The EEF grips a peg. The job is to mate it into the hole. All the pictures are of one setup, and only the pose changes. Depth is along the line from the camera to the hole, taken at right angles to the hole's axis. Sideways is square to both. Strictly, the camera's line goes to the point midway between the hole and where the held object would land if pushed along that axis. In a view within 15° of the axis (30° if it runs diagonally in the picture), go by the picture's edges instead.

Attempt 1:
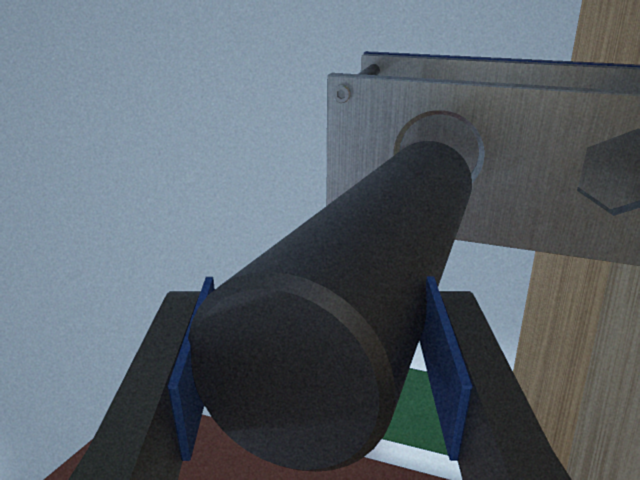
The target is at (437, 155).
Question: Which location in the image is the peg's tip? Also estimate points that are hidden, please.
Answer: (428, 183)
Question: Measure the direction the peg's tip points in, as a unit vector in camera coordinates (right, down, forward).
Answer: [0.33, -0.30, 0.89]

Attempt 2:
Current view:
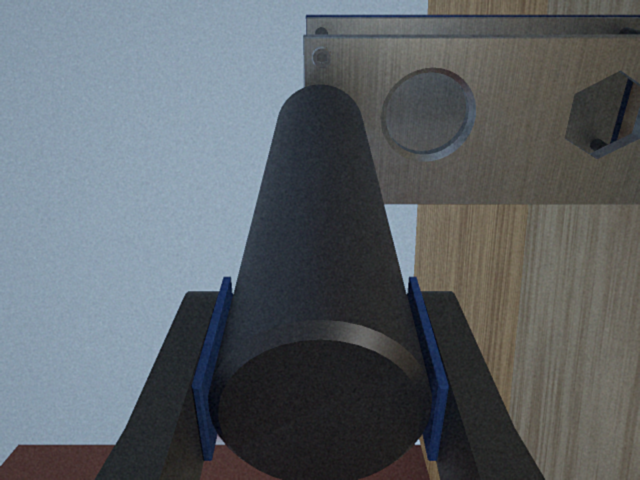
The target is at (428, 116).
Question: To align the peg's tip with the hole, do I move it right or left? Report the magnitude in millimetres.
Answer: Right, 31.8 mm
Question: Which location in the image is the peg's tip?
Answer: (320, 127)
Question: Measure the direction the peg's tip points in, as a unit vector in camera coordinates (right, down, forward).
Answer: [0.00, -0.48, 0.88]

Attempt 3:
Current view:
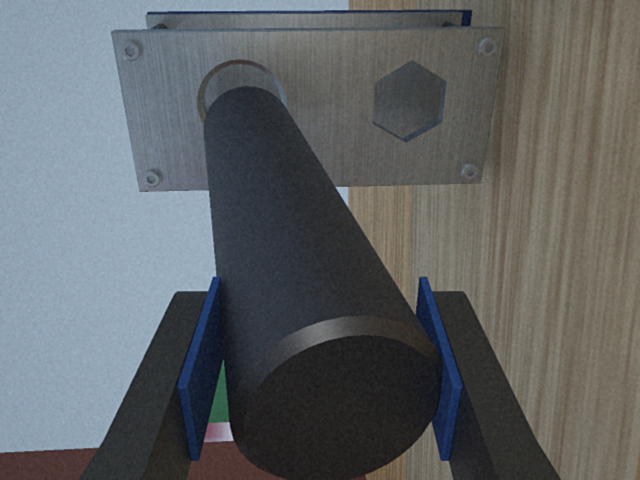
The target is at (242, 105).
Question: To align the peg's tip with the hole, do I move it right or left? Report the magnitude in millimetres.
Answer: Left, 3.3 mm
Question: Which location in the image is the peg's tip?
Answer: (248, 129)
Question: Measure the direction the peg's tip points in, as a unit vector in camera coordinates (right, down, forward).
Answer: [-0.21, -0.47, 0.86]
